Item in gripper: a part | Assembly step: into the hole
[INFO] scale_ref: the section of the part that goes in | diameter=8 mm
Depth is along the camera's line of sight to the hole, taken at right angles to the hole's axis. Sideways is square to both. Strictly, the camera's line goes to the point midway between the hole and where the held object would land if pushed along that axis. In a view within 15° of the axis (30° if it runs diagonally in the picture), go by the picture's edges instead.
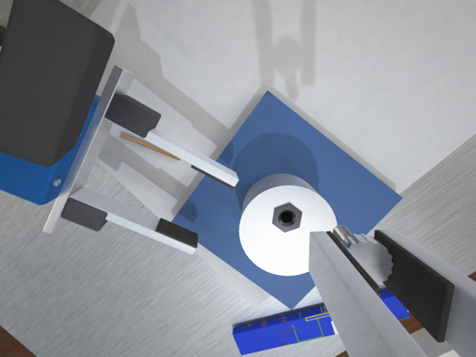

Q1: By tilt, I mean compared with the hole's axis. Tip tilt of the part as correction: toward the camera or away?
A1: As correction, the tip should be tilted 5° toward the camera.

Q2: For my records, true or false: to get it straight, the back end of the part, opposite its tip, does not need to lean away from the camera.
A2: False

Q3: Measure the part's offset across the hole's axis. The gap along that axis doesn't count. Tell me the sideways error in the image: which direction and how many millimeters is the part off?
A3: Right, 23.0 mm

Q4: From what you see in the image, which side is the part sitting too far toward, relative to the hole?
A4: The right
